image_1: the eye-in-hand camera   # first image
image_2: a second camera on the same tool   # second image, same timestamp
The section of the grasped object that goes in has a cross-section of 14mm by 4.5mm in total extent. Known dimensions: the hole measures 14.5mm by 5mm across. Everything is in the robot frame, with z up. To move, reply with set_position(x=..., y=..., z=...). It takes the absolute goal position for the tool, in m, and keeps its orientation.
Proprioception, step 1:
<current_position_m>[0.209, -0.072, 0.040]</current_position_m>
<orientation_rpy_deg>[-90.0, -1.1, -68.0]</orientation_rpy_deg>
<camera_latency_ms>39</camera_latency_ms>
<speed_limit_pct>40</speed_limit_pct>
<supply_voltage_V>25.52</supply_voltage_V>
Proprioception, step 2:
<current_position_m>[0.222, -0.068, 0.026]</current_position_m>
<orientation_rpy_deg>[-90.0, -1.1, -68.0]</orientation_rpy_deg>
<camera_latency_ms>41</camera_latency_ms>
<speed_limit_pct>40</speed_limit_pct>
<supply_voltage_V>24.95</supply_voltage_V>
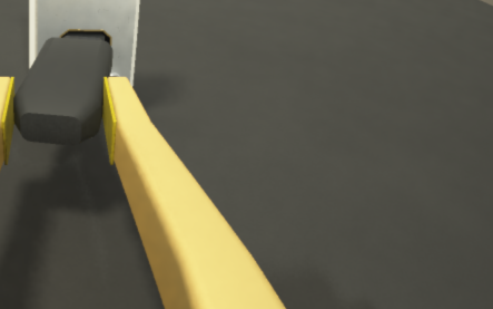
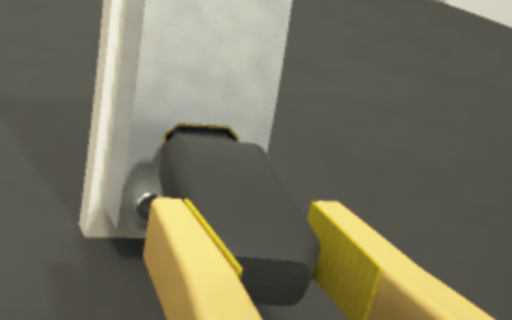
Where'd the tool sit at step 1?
[0.209, -0.072, 0.040]
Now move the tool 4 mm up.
set_position(x=0.222, y=-0.068, z=0.030)
